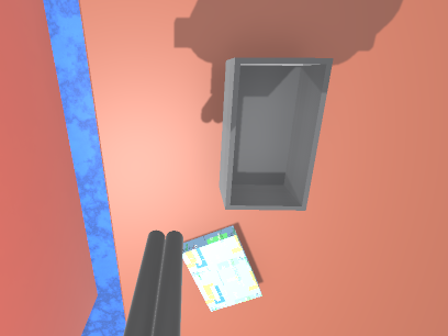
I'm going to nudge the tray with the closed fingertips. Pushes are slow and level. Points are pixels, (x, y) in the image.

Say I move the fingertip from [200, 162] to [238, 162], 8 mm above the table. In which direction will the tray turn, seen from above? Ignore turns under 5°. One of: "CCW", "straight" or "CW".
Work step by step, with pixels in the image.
In the image, it goes mostly right.
The center of mass is at [263, 133]. Projected to the push's height, it's at [260, 130].
The push's line passes below the center of mass.
Pushing right, below the center of mass, turns it counterclockwise.
Answer: CCW
